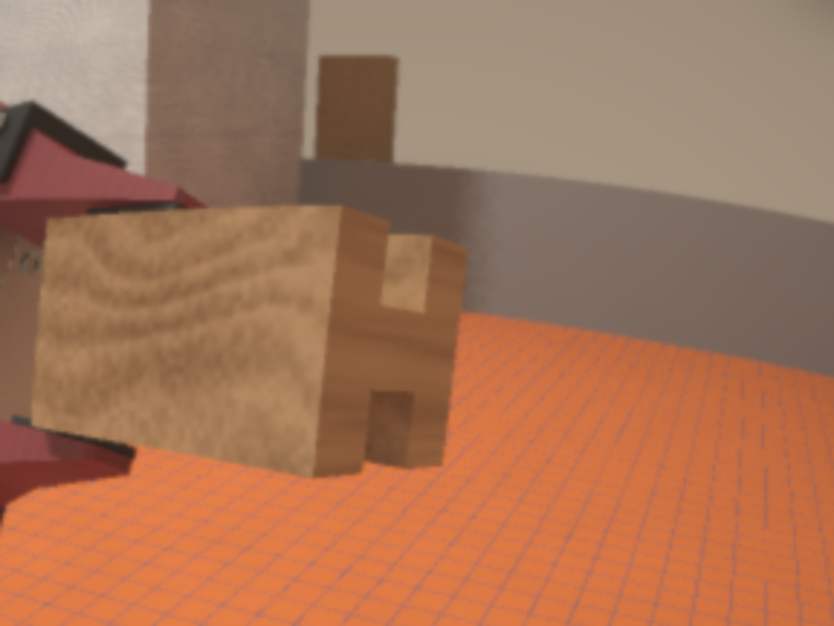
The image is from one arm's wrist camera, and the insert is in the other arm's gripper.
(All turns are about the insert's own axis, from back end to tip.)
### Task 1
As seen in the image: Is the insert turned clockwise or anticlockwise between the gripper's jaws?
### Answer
anticlockwise
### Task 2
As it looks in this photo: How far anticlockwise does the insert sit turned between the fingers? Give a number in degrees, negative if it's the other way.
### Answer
+18
